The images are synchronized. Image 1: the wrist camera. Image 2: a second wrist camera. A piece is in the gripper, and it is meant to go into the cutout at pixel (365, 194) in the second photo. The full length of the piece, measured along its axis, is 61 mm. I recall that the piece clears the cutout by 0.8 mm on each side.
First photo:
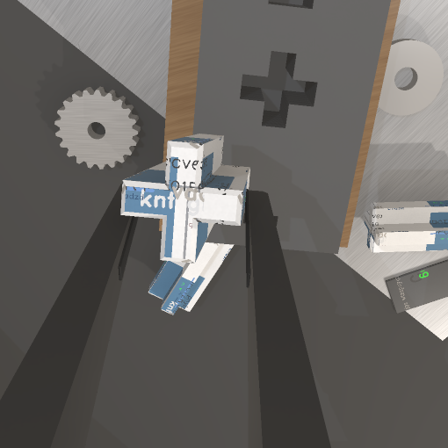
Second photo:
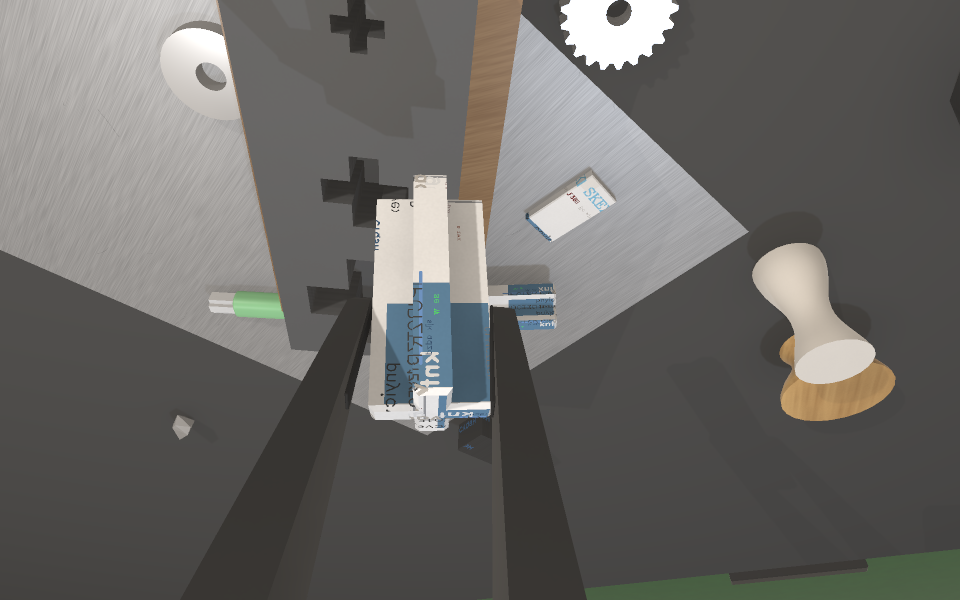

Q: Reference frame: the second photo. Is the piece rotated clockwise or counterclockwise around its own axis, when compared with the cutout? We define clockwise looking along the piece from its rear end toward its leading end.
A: counterclockwise
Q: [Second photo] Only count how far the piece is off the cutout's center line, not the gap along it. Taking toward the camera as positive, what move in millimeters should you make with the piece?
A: -29 mm
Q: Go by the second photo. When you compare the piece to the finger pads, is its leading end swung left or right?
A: left
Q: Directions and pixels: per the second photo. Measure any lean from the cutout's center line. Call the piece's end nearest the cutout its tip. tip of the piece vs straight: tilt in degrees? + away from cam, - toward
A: -13°
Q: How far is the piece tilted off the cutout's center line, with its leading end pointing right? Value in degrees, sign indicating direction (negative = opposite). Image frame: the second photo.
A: -8
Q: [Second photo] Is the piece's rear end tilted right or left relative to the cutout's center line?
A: right
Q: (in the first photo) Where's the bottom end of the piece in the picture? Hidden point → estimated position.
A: x=209, y=175
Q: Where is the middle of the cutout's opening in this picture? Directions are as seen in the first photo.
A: x=278, y=90
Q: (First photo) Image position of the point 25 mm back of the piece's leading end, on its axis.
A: x=200, y=184
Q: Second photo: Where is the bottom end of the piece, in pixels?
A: x=429, y=206
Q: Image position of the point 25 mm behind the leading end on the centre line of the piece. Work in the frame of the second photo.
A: x=430, y=282
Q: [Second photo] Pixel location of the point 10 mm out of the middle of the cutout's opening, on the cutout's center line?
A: x=360, y=212
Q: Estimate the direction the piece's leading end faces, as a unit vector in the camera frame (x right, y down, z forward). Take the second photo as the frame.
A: [-0.05, -0.88, 0.48]
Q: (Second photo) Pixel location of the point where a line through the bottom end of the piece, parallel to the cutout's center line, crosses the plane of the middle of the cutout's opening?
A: x=438, y=138
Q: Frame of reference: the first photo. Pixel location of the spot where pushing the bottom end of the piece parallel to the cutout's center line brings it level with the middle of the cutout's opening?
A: x=212, y=144
